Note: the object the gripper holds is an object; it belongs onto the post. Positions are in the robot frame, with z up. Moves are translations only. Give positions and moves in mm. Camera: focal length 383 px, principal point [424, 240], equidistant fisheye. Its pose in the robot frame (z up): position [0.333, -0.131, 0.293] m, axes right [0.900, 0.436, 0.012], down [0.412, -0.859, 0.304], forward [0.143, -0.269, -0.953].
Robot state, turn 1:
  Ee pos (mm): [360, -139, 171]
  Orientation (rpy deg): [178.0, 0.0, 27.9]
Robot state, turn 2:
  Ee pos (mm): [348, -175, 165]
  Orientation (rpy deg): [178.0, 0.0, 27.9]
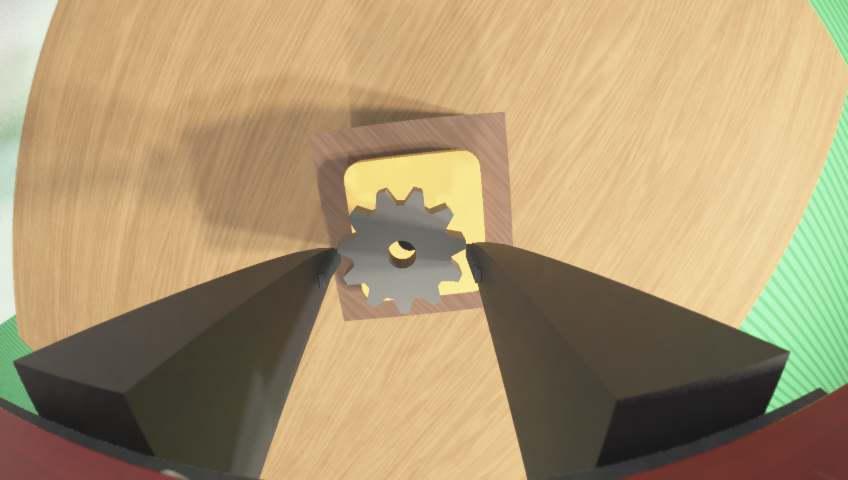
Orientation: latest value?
[178.0, 0.0, 27.9]
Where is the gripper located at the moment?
[348, -175, 165]
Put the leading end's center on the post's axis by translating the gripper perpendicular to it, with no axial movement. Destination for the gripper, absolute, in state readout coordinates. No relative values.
[350, -173, 165]
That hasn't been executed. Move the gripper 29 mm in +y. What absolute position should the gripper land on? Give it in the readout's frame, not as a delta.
[348, -146, 165]
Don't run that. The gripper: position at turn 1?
[360, -139, 171]
